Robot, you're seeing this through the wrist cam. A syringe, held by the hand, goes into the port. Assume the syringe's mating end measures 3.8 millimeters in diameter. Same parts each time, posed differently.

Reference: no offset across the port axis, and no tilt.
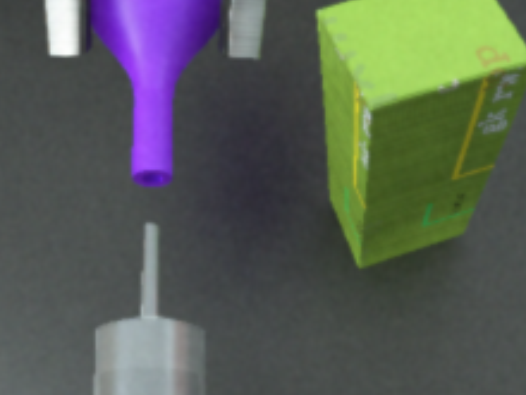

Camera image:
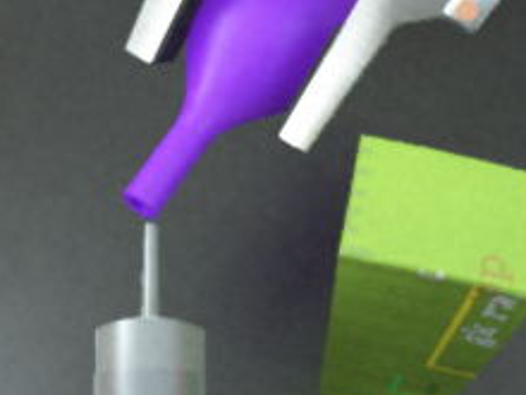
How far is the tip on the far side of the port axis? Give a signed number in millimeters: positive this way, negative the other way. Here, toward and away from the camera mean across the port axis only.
-3.1
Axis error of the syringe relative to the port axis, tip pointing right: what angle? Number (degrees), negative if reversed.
-31
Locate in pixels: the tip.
(151, 226)

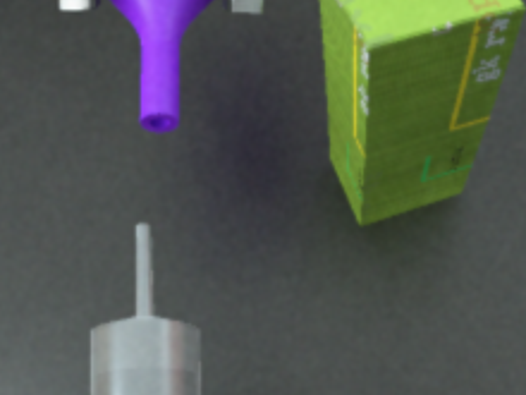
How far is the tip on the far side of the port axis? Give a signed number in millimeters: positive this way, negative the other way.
-0.3
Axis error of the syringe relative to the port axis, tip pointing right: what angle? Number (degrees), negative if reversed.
-2
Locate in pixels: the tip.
(143, 226)

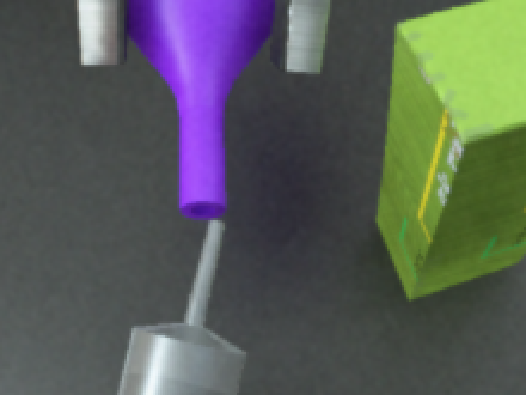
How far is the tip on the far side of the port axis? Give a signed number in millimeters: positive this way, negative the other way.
0.3
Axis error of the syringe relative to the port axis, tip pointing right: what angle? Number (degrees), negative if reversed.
14
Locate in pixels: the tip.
(217, 221)

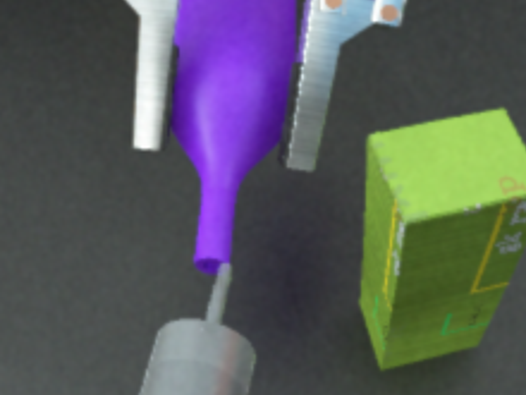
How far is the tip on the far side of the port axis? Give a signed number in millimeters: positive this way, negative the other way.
-7.9
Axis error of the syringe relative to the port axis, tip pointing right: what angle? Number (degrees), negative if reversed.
7
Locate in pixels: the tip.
(226, 266)

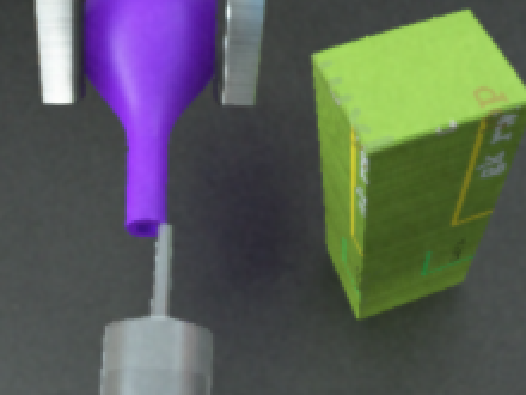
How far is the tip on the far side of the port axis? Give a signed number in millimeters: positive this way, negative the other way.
-1.6
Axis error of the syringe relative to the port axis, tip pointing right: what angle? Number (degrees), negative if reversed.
3
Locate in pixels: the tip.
(165, 226)

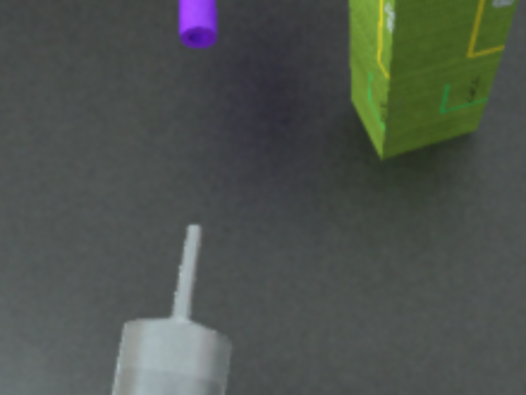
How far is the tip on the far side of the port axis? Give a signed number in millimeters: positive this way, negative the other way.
-0.1
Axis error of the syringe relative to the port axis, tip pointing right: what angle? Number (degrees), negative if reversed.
9
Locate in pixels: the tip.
(195, 227)

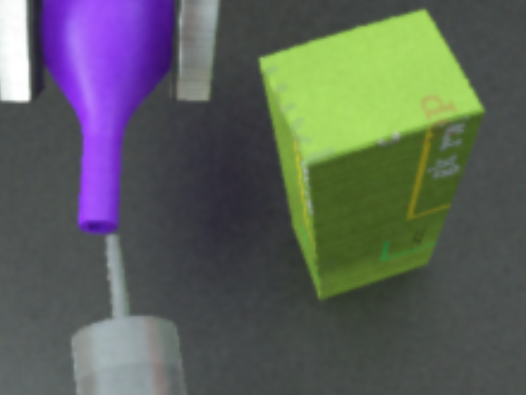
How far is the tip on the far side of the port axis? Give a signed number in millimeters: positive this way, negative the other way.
0.3
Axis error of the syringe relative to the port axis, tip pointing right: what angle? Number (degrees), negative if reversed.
-8
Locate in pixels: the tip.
(112, 237)
